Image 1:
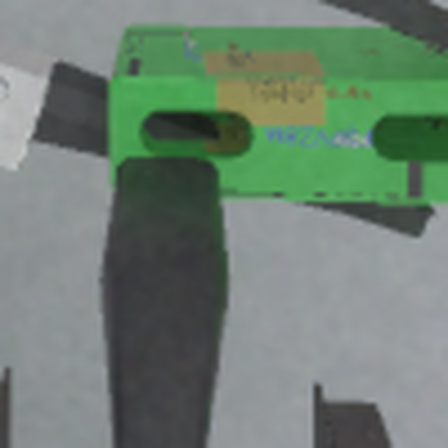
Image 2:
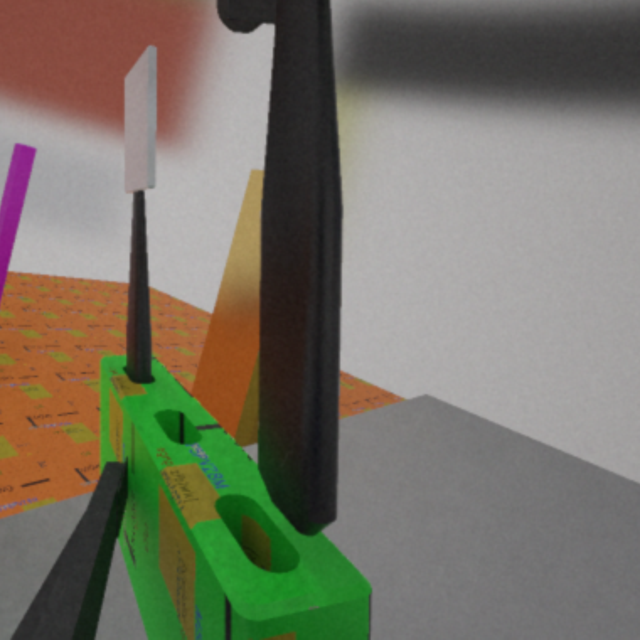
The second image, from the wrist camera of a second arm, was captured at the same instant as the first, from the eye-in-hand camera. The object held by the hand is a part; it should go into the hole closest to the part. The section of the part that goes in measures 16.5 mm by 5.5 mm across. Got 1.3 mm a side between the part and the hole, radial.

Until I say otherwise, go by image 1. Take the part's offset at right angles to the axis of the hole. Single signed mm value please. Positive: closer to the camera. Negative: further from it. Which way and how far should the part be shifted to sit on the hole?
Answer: 4

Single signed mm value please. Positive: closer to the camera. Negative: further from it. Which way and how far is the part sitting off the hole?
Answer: -4

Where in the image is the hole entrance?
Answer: (196, 134)

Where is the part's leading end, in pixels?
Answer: (168, 166)

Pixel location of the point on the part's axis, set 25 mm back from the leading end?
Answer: (166, 221)

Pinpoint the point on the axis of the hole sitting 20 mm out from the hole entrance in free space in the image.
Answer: (198, 172)

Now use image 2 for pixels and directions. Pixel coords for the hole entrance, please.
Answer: (253, 528)

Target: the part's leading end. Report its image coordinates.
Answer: (293, 514)

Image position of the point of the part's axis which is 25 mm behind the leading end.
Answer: (295, 352)

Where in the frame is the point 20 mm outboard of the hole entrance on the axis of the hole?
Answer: (254, 406)

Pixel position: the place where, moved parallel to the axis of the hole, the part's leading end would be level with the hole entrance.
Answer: (293, 544)

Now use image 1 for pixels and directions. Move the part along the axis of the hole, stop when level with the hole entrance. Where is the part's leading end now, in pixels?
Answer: (168, 157)

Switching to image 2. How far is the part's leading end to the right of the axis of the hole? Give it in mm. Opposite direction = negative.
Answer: 6

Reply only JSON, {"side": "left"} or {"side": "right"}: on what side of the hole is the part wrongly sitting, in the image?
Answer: {"side": "right"}
